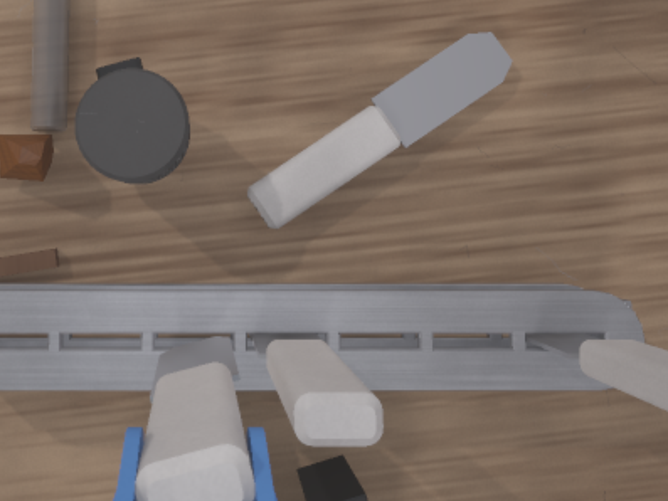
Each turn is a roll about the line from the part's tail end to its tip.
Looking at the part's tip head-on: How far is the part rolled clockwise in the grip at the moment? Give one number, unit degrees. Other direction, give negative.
14
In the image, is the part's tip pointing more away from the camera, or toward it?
away
